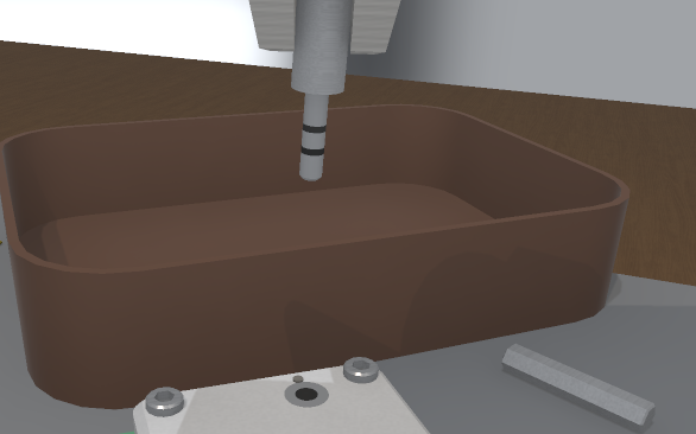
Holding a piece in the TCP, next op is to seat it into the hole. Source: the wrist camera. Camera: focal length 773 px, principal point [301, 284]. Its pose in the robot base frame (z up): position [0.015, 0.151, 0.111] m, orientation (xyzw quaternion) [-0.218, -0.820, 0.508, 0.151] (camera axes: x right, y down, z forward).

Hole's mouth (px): [306, 394]
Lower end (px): [310, 178]
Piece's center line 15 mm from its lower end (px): [318, 81]
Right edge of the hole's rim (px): [317, 394]
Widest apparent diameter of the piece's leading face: 16 px
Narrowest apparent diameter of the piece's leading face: 5 px
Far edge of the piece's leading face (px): [310, 175]
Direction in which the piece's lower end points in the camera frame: [-0.07, 0.88, 0.46]
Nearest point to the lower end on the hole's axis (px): [314, 172]
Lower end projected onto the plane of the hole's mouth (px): [302, 402]

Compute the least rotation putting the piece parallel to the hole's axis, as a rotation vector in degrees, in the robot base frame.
[3, 1, 0]

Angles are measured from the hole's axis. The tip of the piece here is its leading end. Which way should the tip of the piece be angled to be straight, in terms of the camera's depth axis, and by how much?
Toward the camera, 2°

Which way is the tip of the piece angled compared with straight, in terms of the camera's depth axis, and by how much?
Away from the camera, 2°

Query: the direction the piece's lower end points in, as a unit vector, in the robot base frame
[0.02, -0.05, -1.00]

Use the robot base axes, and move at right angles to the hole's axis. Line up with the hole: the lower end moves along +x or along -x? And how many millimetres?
2.0 mm -x

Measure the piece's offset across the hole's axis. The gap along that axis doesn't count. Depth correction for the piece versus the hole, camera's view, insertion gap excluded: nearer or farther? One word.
farther

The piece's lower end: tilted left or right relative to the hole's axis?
Left

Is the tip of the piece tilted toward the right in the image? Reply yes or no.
no

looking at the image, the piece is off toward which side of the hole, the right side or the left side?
the left side
